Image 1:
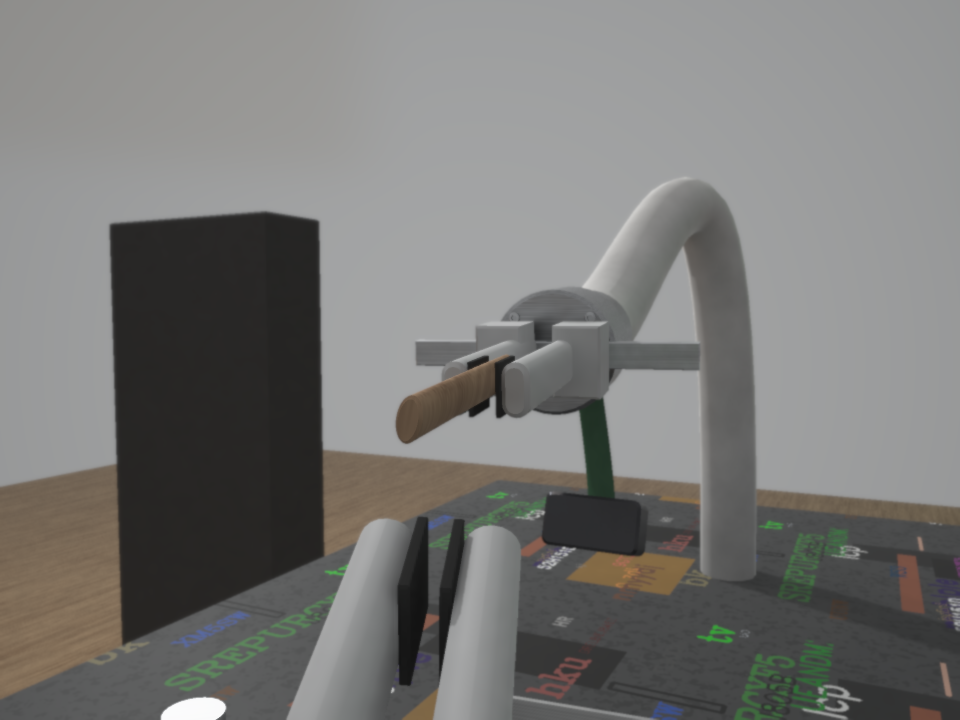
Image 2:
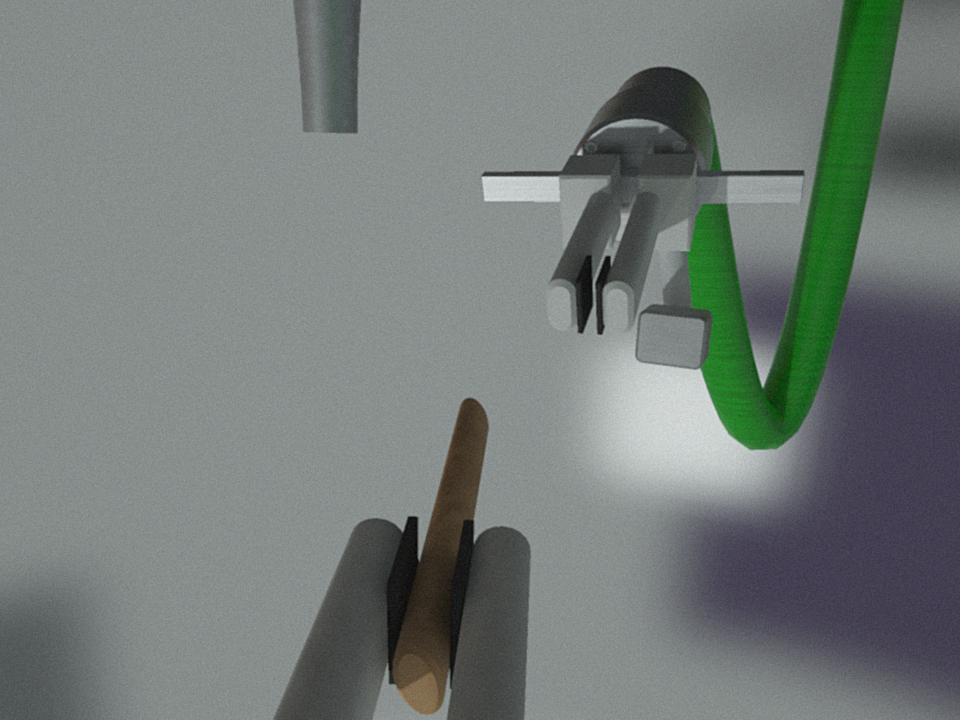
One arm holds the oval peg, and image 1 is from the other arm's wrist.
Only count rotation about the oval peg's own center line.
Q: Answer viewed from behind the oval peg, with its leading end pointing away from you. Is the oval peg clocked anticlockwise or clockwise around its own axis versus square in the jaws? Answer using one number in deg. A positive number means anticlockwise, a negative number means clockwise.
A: 13
